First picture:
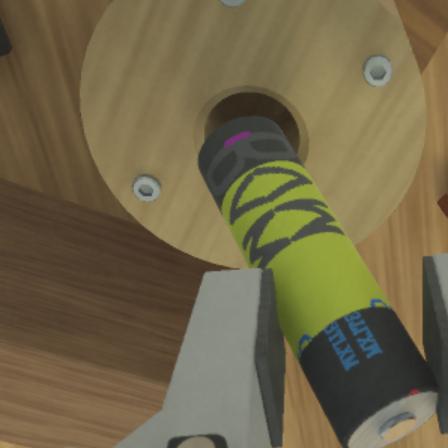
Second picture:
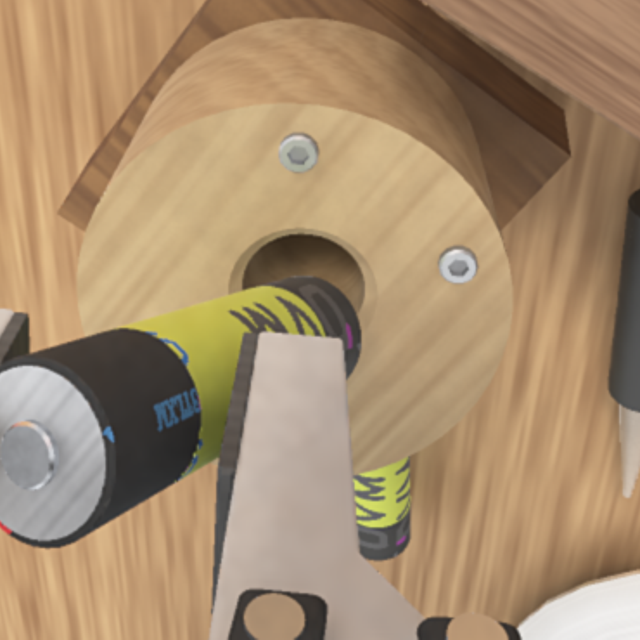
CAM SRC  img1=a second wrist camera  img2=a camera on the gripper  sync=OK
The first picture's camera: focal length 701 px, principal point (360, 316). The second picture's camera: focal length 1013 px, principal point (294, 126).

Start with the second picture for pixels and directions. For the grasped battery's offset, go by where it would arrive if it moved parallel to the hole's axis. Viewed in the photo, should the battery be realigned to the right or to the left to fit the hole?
Left

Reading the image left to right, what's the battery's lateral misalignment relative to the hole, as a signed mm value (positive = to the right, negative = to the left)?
+1 mm

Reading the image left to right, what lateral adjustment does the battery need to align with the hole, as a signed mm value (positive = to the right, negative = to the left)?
-1 mm

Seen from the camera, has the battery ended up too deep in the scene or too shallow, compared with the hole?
Too deep

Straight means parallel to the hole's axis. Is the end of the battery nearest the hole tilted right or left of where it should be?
right

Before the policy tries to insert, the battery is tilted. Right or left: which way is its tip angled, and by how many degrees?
Right, 23 degrees

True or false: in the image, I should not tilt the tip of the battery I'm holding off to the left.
False

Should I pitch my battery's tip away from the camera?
No.
